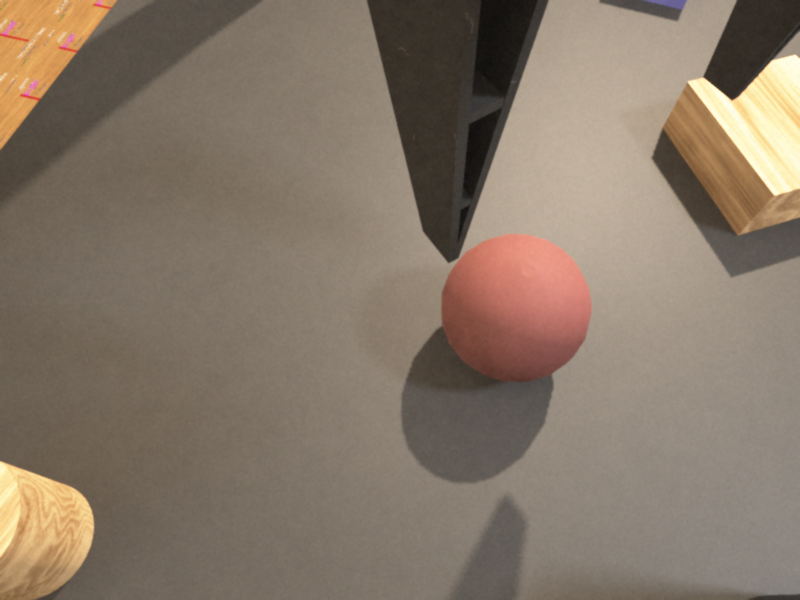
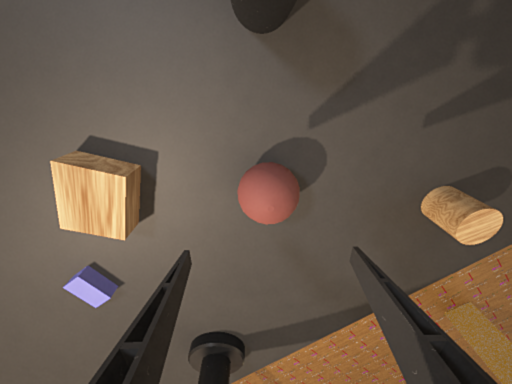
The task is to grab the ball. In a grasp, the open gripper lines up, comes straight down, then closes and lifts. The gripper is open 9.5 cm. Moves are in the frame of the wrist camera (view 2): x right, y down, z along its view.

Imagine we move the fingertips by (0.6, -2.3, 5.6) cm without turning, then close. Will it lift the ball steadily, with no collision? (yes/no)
no

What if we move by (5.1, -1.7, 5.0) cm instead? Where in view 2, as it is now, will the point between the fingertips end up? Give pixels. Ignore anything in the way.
(329, 216)

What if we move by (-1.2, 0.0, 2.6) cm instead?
(252, 245)

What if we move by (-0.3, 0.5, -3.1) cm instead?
(270, 286)

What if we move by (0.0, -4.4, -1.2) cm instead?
(272, 179)
